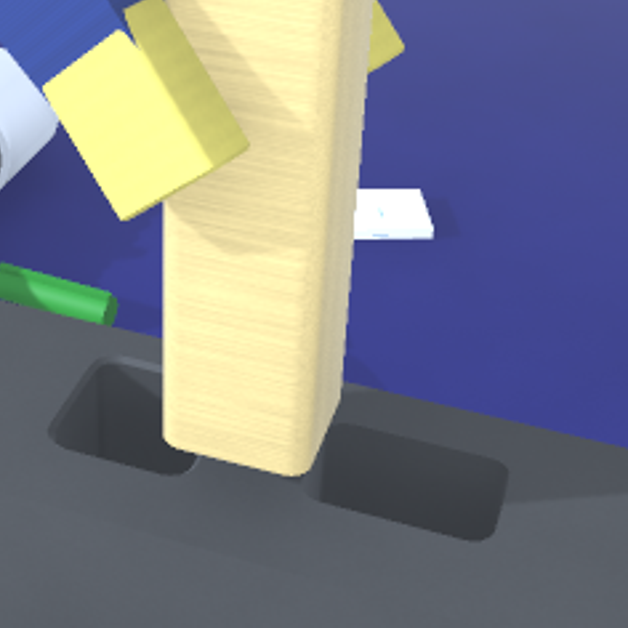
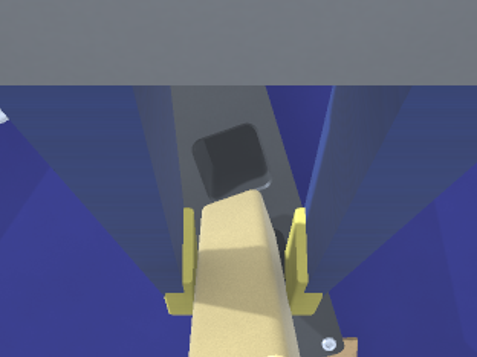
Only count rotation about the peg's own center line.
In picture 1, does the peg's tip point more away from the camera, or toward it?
Away

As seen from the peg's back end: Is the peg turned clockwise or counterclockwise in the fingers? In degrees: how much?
20° counterclockwise

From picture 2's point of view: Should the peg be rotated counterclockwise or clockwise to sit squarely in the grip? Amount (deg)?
20° clockwise
